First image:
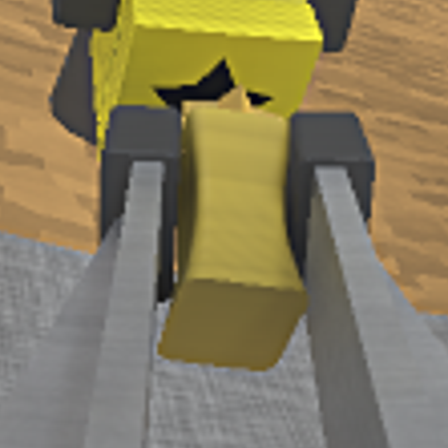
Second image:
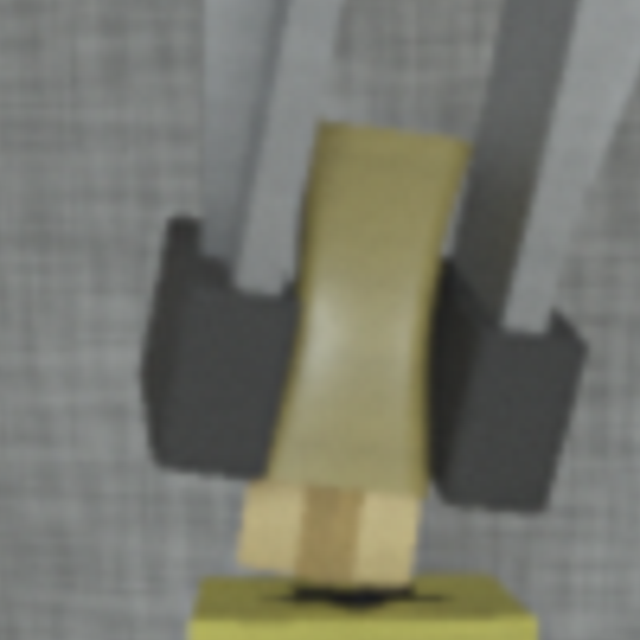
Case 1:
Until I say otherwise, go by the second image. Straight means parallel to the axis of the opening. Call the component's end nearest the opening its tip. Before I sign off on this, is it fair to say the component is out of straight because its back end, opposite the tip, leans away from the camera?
Yes
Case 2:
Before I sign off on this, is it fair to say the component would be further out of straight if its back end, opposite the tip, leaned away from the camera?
Yes
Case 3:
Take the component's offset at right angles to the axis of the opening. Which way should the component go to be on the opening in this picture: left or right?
right
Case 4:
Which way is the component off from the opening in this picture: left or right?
left
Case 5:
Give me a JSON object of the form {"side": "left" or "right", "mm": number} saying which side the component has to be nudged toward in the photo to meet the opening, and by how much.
{"side": "right", "mm": 3}
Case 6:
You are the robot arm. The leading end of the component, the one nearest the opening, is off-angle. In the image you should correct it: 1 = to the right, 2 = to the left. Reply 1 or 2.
1
